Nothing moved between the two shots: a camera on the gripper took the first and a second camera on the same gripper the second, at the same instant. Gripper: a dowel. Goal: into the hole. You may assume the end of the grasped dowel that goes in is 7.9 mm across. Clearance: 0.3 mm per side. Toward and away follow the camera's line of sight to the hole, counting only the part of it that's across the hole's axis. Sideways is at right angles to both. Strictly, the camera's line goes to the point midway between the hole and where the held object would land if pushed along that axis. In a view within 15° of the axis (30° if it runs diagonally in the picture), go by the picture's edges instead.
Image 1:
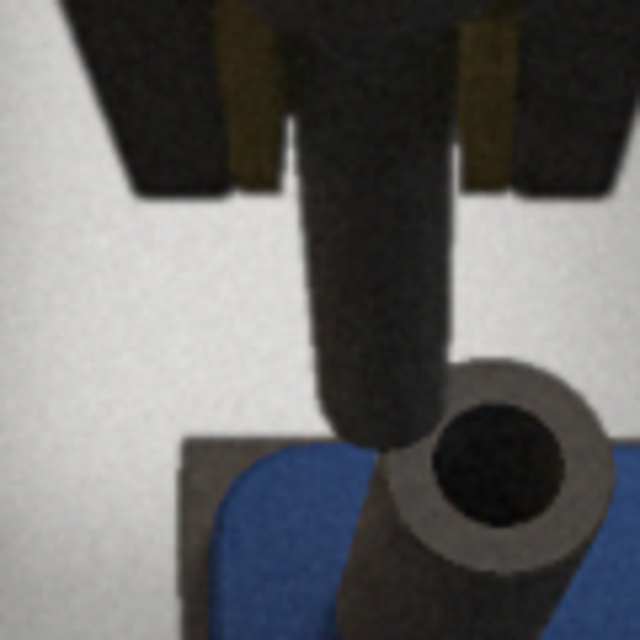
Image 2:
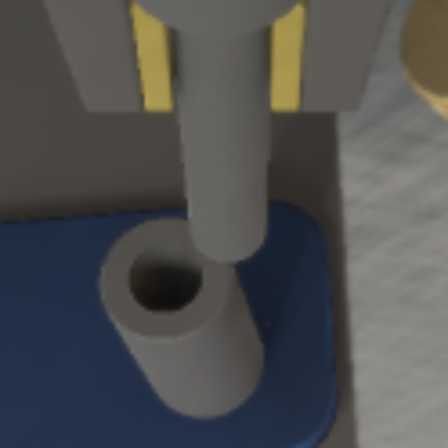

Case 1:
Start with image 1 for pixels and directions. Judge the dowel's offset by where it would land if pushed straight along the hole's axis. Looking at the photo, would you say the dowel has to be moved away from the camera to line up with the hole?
Yes
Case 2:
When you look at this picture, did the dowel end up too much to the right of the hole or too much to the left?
left
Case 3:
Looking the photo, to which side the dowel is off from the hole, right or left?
Left
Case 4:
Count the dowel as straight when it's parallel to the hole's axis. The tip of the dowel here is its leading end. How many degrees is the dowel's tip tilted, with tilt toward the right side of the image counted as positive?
7°
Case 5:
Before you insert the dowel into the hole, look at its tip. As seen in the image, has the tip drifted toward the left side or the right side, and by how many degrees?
The right side, 7 degrees
